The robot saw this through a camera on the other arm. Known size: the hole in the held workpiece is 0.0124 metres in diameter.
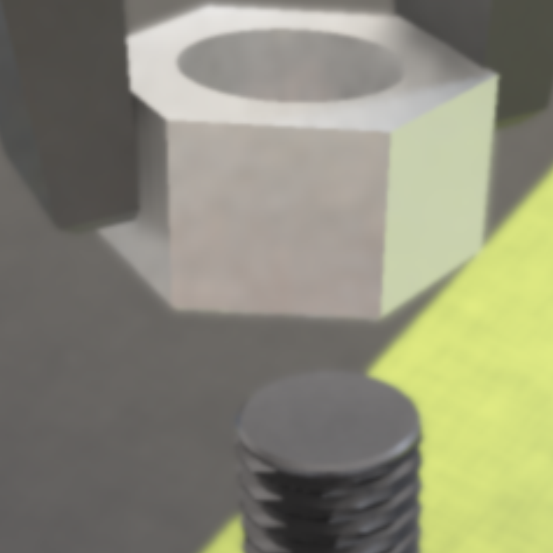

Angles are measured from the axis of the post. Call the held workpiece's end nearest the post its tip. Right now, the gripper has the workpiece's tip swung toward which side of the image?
Left
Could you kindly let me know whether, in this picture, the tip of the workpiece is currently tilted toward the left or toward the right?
The tip is tilted toward the left.
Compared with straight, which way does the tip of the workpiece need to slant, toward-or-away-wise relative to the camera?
Away from the camera
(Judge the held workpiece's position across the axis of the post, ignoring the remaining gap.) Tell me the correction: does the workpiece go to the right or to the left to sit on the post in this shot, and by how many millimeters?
To the right, 2.1 millimeters
